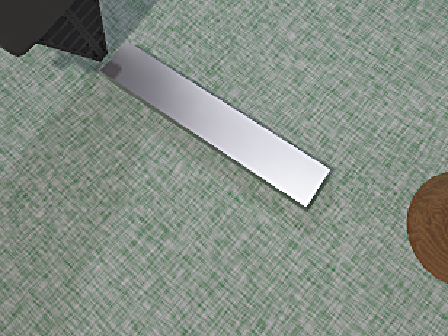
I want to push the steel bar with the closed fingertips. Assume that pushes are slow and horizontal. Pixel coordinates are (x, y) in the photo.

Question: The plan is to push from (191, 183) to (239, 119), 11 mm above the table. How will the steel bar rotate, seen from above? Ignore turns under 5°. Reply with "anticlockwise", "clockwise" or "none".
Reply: anticlockwise
